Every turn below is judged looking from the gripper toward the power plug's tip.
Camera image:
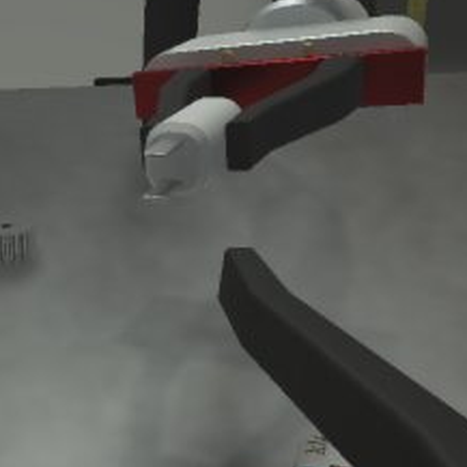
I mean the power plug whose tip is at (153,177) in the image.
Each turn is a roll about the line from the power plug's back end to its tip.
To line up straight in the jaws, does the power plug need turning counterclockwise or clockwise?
clockwise
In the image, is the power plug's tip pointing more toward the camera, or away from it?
toward
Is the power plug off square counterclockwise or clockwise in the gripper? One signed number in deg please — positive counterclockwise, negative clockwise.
6
